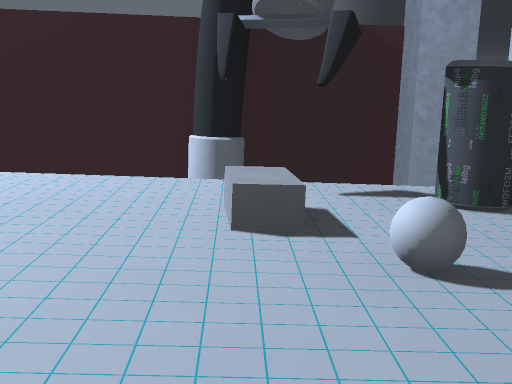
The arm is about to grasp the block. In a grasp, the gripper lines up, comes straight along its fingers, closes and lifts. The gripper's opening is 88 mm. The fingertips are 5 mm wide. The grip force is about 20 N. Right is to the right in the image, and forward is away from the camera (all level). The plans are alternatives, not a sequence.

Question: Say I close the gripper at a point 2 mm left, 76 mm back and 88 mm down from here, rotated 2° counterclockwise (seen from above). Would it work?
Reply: No

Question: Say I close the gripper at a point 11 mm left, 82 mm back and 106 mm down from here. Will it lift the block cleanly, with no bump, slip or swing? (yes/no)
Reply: no

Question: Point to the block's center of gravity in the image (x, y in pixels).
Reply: (260, 195)

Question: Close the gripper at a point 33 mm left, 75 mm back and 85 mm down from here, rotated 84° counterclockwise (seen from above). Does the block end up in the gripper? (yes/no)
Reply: no

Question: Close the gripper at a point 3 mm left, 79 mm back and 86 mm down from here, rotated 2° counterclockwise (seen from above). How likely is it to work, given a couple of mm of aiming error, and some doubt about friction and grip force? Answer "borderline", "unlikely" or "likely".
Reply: unlikely

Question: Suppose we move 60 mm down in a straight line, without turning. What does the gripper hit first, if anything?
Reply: Nothing

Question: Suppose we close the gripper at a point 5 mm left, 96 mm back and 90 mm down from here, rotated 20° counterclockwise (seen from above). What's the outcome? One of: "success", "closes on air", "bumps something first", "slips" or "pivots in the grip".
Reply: success

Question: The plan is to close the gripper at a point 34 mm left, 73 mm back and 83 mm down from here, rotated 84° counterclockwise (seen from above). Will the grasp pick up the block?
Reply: No

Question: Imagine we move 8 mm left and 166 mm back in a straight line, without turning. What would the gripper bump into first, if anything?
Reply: Nothing
